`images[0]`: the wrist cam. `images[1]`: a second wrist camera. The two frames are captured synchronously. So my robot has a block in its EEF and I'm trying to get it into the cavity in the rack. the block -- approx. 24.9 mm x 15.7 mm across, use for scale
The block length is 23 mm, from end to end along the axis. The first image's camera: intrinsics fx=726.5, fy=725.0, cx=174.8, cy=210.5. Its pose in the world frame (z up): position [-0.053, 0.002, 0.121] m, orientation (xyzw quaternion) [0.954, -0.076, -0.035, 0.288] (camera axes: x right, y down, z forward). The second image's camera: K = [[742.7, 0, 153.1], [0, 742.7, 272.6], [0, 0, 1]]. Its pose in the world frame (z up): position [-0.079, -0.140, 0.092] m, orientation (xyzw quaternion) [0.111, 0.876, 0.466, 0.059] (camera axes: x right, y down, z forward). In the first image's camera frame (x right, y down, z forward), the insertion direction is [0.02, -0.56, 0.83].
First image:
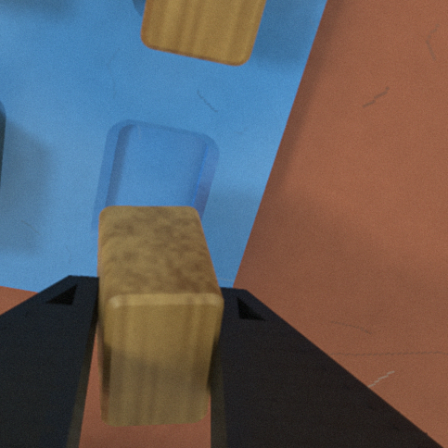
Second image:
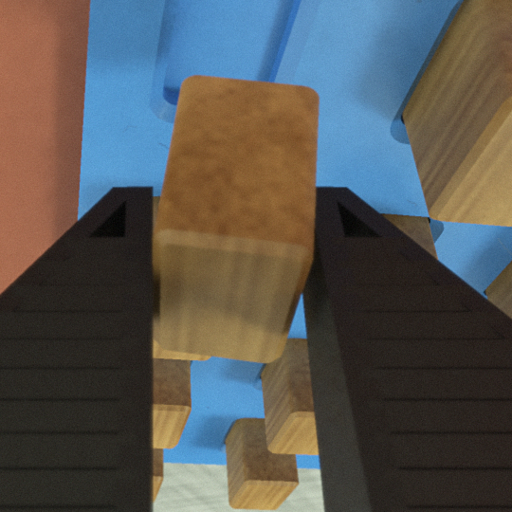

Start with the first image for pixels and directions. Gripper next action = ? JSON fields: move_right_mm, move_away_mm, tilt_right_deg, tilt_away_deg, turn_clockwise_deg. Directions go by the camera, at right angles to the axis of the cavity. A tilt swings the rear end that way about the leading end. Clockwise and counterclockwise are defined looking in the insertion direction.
{"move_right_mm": 0.2, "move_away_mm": -1.1, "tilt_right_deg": -9, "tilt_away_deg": 1, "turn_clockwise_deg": 7}
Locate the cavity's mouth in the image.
(152, 195)
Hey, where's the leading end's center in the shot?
(144, 266)
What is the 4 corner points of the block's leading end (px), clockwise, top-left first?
(105, 207), (192, 207), (179, 317), (100, 319)
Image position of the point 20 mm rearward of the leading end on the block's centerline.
(157, 350)
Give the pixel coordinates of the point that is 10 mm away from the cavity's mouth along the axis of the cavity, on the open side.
(149, 226)
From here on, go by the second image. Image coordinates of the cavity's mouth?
(229, 52)
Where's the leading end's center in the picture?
(241, 149)
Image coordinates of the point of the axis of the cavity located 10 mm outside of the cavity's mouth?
(234, 101)
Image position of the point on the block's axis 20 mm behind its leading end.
(225, 283)
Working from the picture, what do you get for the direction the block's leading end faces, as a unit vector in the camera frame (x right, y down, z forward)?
[0.15, -0.83, 0.53]
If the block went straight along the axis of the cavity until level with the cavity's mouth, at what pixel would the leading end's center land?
(232, 45)
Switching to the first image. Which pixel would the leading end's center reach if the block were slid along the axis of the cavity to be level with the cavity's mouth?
(150, 200)
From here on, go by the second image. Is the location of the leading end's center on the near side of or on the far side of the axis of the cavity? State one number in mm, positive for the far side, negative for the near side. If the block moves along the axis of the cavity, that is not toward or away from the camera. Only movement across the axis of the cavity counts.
-1.1
